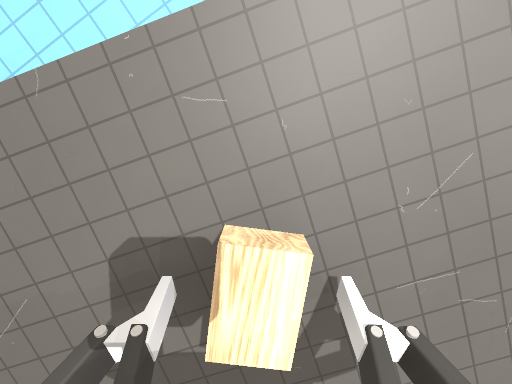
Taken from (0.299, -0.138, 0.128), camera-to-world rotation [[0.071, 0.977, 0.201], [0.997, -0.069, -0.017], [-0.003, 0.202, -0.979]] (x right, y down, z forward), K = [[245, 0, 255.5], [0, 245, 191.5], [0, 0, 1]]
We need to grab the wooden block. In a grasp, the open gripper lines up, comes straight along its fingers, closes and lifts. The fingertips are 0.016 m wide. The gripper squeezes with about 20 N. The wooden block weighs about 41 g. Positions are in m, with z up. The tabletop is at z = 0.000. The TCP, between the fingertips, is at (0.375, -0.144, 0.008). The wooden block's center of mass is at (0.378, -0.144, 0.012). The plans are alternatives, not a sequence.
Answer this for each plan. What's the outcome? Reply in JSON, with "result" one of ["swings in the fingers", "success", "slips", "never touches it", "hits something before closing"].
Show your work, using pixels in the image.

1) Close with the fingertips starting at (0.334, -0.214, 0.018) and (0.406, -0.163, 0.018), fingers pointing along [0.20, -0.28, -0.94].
Open fingertips: (102, 228) and (224, 351)
Their height above the table: 0.018 m
Way in: a finger hits the wooden block at (239, 351).
Answer: {"result": "hits something before closing"}

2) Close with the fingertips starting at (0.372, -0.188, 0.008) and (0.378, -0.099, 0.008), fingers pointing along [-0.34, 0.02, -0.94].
Open fingertips: (174, 285) and (338, 286)
Their height above the table: 0.008 m
Way in: clear.
The fingers overlap it by 0.021 m from their tips.
Width at the pads: 0.046 m
Once gripped, the pads press on it about 5° from head-on.
Weight: about 41 g
Center of mass: (256, 295)
The pads can hold that.
Answer: {"result": "success"}
